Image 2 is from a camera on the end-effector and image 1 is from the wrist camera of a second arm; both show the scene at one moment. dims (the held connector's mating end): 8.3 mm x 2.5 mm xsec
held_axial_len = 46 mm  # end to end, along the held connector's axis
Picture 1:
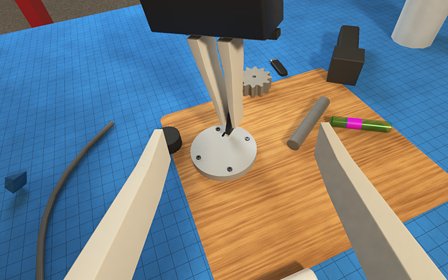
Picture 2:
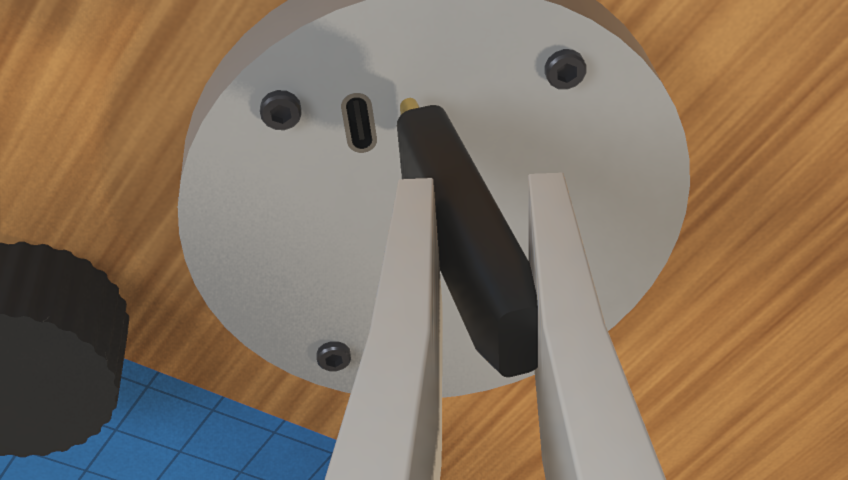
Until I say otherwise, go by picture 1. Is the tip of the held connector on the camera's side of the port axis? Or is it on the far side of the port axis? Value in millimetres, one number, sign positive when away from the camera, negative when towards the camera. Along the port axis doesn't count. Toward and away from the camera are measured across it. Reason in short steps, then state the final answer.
Picture 1: tip at (229, 134), port at (223, 134)
Picture 2: tip at (409, 122), port at (359, 123)
Let g be the gap along the axis, d the offset away from picture 1's camera, and s the offset to the right in picture 1
s ≈ 6.5 mm
In picture 1 it looks -0.5 mm out along the axis: 0.67 g + 0.74 d - 0.01 s = -0.5
In picture 2 it looks 0.6 mm out along the axis: 0.54 g - 0.71 d - 0.45 s = 0.6
Solving: g = 2.6 mm, d = -3.0 mm
Answer: -3.0

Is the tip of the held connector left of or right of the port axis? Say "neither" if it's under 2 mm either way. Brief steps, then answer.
Tip at (229, 134), port at (223, 134)
Gap along the axis ≈ 2.6 mm
Pushed straight in, it lands at (229, 135)
Its miss has a component of 5.2 px right
Scale that way ≈ 0.81 px/mm
Offset = 5.2 / 0.81 = 6.4 mm
Answer: right

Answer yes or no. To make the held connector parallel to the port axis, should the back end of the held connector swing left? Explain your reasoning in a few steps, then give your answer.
Tip at (229, 134)
20 mm back along its center line: (230, 123)
If it were straight, that would be at (228, 122)
The difference has a component of 2.3 px right
At about 0.85 px/mm, that's 2.3 / 0.85 = 2.7 mm
Its back end leans asin(2.7 / 20) = 8° that way, so its tip points left
Answer: yes

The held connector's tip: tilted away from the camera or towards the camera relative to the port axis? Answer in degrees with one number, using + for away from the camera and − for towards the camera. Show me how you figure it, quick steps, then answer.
If it were straight, the held connector would be seen about 42° from end-on
It's seen about 38° from end-on
Its back end leans 42 - 38 = 4° towards the camera, so its tip points away from the camera
Answer: 4

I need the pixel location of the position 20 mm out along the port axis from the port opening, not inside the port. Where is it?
(222, 123)

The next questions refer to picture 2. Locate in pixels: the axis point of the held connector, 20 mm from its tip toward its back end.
(450, 203)

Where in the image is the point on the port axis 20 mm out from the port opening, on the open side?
(369, 207)

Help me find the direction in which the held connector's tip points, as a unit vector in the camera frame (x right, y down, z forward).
[-0.27, -0.59, 0.76]

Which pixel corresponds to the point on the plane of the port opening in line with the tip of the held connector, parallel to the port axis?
(407, 112)
